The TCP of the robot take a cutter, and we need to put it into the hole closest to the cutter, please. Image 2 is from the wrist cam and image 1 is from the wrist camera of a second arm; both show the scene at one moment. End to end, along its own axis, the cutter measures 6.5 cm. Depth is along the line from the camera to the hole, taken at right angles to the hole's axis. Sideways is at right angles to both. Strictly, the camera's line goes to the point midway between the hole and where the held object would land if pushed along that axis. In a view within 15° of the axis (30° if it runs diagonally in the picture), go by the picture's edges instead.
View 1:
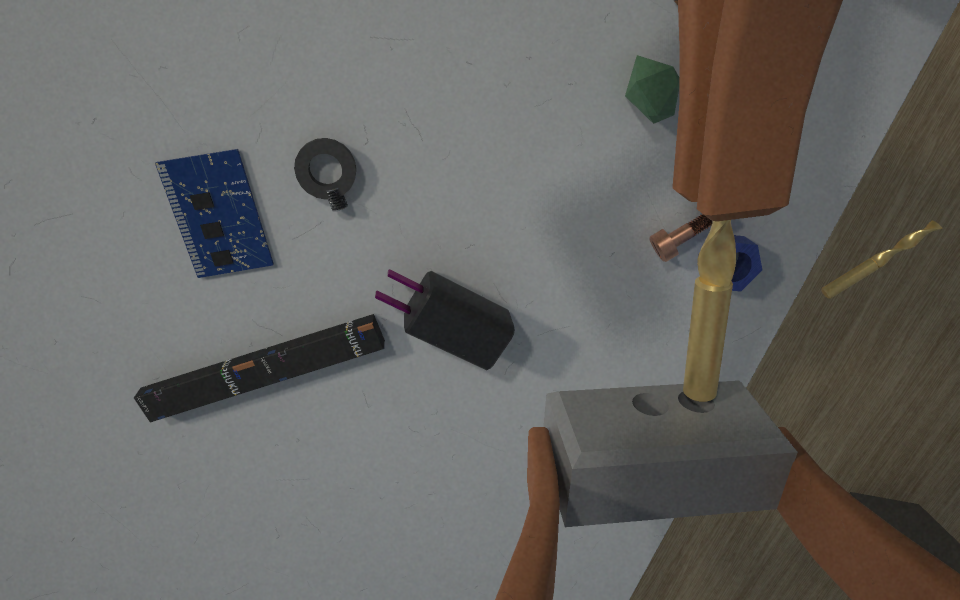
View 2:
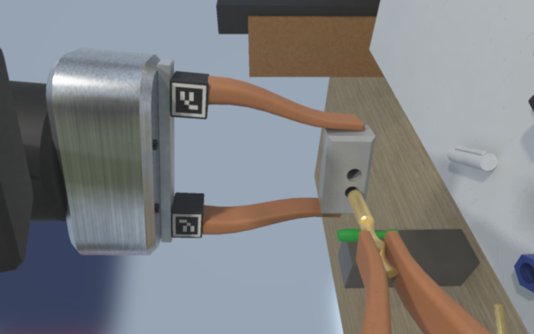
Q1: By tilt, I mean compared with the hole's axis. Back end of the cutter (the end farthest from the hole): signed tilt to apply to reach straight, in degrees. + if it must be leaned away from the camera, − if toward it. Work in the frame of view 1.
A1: 3°

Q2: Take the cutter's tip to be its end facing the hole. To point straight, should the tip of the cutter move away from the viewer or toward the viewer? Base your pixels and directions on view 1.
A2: toward
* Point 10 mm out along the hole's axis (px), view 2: (355, 202)
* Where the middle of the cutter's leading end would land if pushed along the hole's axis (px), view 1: (698, 397)
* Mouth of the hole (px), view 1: (696, 401)
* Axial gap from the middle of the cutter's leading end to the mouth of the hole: 1.2 mm

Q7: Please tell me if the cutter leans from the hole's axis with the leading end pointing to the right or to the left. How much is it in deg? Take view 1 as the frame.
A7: Right, 5 degrees

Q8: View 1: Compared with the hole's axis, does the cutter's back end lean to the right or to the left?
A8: Left
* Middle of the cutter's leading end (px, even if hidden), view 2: (354, 195)
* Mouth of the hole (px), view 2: (352, 192)
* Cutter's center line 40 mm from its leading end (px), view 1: (720, 231)
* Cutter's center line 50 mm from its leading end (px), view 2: (378, 249)

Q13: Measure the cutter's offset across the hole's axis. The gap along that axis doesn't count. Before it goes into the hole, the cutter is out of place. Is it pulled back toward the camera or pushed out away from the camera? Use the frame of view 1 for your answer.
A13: Pushed out

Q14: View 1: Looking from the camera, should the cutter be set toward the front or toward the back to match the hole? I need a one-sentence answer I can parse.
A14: It should be set toward the front.
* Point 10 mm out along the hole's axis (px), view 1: (705, 364)
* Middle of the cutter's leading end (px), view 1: (699, 393)
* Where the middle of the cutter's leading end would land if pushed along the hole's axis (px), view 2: (353, 194)

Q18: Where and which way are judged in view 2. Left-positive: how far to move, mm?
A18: 0.6 mm

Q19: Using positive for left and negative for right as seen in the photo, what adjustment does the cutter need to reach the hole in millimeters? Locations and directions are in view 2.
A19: +0.6 mm
